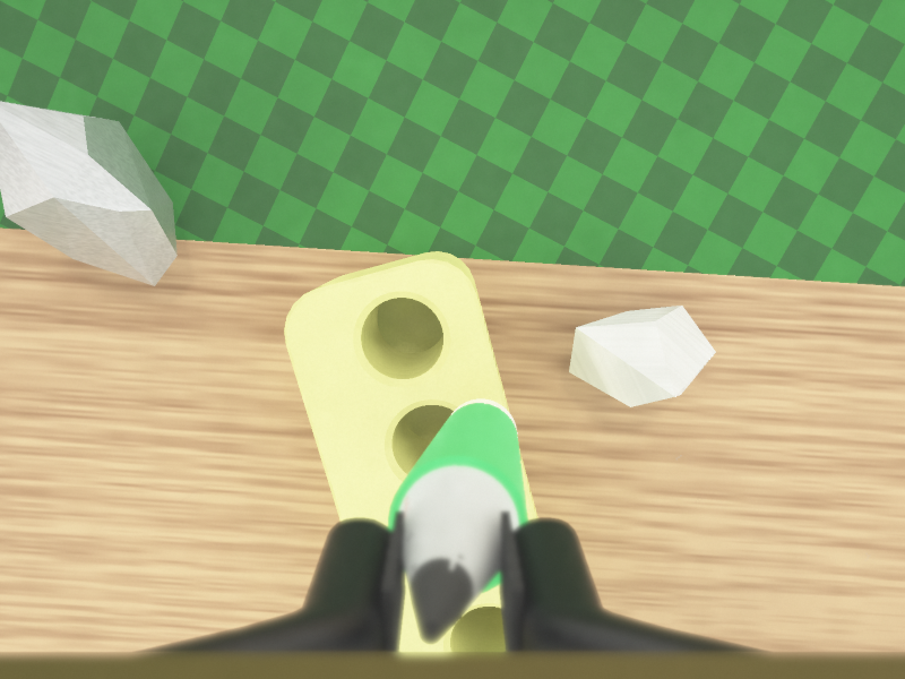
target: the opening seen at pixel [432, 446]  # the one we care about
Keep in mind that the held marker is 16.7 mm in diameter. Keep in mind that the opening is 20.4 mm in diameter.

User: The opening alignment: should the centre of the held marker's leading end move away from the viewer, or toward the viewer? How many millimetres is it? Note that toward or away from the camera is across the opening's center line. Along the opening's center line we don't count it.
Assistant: 7.0 mm away
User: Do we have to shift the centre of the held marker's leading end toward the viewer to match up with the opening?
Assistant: No
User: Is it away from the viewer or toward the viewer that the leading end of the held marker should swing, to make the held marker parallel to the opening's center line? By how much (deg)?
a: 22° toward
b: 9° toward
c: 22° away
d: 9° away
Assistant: b
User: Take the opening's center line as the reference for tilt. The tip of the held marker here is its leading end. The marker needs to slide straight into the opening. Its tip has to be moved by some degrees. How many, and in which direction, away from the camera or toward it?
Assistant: 9 degrees, toward the camera.
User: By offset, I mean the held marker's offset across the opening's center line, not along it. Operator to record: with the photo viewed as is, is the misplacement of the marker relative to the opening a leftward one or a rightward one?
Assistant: Rightward
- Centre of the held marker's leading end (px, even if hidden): (481, 434)
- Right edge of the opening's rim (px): (472, 447)
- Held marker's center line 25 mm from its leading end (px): (477, 449)
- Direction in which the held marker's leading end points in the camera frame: [0.07, 0.00, 1.00]
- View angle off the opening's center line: 17°
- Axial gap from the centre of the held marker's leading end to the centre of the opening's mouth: 12.6 mm
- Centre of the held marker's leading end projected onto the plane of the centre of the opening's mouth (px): (480, 420)
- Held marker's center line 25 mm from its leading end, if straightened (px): (483, 468)
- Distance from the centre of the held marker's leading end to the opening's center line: 13.6 mm
